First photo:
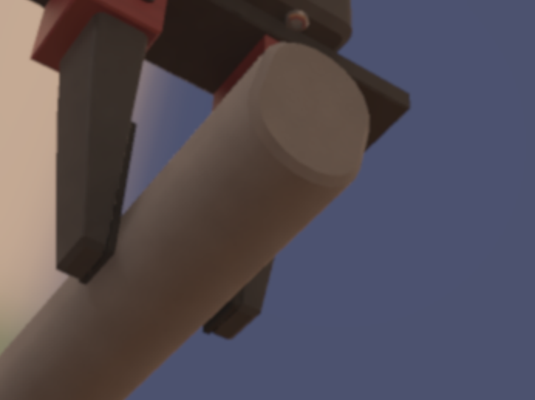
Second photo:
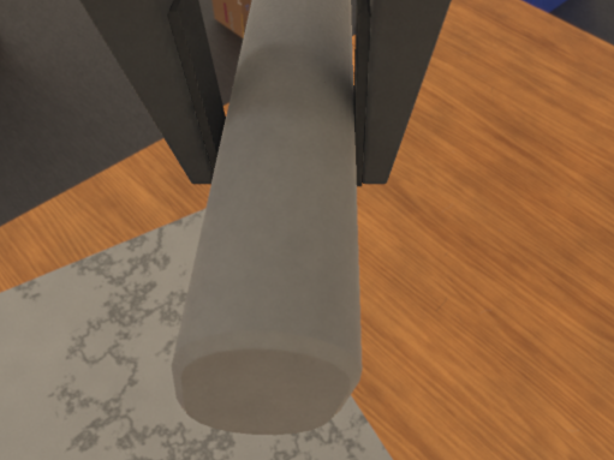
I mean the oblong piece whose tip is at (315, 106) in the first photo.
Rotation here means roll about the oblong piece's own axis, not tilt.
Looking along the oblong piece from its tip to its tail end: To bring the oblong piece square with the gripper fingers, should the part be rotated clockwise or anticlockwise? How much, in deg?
anticlockwise, 12°
